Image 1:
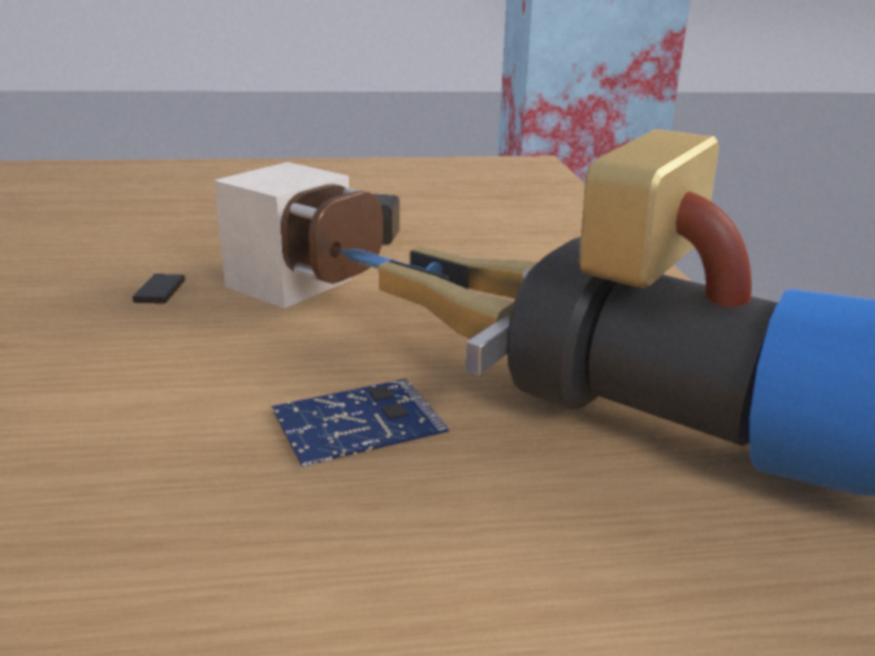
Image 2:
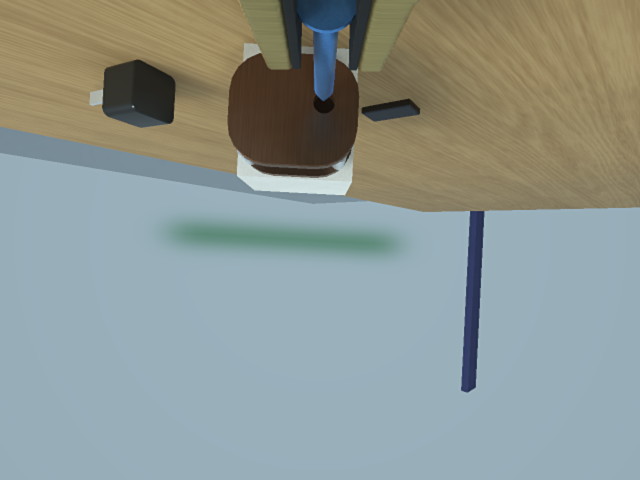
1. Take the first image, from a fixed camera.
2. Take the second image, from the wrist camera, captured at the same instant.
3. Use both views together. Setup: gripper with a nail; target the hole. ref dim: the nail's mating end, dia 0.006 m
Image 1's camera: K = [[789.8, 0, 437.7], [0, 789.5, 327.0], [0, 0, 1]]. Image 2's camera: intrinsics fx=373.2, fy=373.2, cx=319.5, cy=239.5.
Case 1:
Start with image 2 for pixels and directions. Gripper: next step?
It's lined up and straight, so push it straight in.
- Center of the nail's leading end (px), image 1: (340, 250)
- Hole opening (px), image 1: (335, 249)
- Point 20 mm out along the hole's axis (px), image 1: (369, 259)
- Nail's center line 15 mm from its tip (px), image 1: (365, 258)
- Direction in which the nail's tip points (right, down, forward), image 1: [-0.80, -0.27, 0.53]
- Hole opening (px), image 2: (324, 102)
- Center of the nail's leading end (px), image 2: (323, 99)
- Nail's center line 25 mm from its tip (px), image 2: (324, 64)
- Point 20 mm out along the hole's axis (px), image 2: (325, 77)
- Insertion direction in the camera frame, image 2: [0.00, 0.01, 1.00]
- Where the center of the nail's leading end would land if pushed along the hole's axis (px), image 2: (323, 102)
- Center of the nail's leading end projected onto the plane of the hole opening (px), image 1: (335, 249)

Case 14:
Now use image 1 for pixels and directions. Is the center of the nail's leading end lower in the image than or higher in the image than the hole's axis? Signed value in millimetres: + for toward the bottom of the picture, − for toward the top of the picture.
0
